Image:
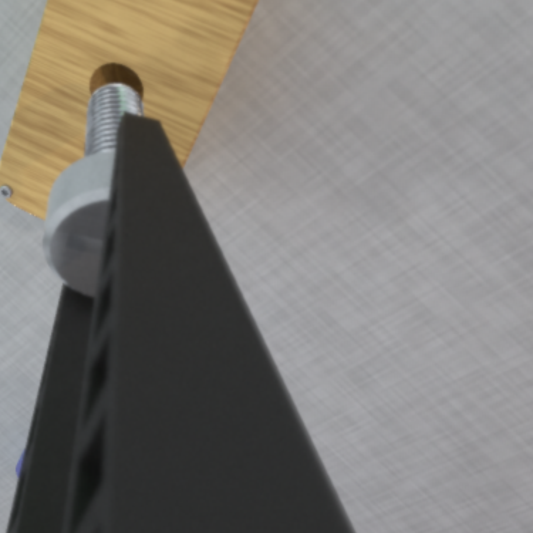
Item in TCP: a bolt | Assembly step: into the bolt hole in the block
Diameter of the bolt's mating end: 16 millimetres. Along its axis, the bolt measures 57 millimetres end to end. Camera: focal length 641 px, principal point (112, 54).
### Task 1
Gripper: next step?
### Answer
Tilt the bolt's back end 17 degrees left and 6 degrees up in the image, pivoting on its tip. Move the bolt 3.7 mm left and 0.7 mm down in the image. Then slide it straight in.
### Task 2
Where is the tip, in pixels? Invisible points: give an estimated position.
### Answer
(115, 106)
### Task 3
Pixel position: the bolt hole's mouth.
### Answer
(116, 89)
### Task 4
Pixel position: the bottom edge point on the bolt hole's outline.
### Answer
(116, 114)
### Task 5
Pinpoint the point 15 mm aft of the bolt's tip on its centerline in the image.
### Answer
(115, 136)
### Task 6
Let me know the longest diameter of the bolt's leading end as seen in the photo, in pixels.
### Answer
51 px
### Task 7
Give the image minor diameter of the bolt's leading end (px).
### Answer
44 px
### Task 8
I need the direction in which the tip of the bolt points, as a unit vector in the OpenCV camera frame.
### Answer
[0.00, -0.45, 0.89]
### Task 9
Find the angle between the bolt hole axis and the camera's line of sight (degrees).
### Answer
29 degrees
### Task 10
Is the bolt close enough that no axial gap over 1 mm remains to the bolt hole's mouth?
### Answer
no
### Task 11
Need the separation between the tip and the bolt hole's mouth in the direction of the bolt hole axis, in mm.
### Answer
13.0 mm
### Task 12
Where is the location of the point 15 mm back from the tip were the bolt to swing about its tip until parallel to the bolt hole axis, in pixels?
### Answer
(98, 129)
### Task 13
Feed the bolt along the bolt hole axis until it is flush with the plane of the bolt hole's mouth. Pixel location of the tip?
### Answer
(127, 88)
